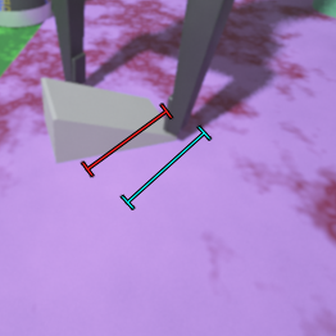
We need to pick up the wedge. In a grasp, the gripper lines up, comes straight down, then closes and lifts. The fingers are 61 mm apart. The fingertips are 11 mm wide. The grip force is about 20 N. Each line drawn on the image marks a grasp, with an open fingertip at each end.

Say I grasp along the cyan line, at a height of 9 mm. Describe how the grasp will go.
The fingers miss it, and close on air.
